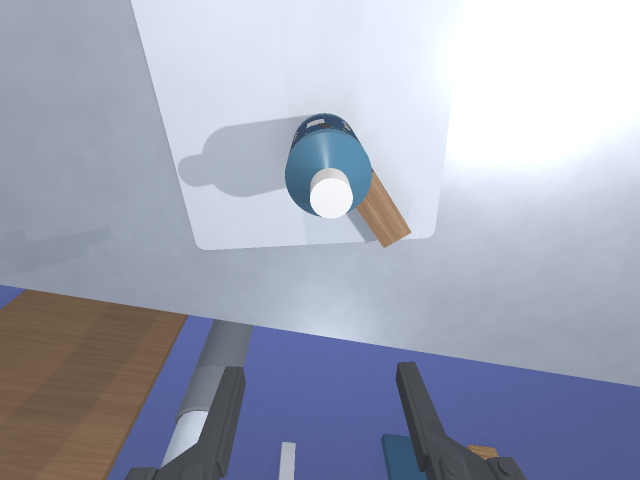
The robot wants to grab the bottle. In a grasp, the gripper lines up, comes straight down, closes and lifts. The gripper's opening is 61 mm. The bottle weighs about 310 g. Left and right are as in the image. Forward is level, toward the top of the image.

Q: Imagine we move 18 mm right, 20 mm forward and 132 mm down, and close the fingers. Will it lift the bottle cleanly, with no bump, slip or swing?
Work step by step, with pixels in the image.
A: Open fingertips: (300, 204) and (383, 202)
Their height above the table: 131 mm
Way in: clear.
The fingers overlap it by 23 mm from their tips.
They meet a corner or a slope.
That's too steep for friction to hold.
Answer: No

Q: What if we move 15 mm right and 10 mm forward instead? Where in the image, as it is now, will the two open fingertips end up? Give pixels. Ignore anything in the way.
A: (281, 356) and (438, 352)

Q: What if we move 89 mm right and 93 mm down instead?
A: (407, 254) and (499, 252)

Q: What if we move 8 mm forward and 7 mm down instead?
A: (245, 347) and (394, 343)

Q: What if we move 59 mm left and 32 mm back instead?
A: (118, 426) and (255, 422)
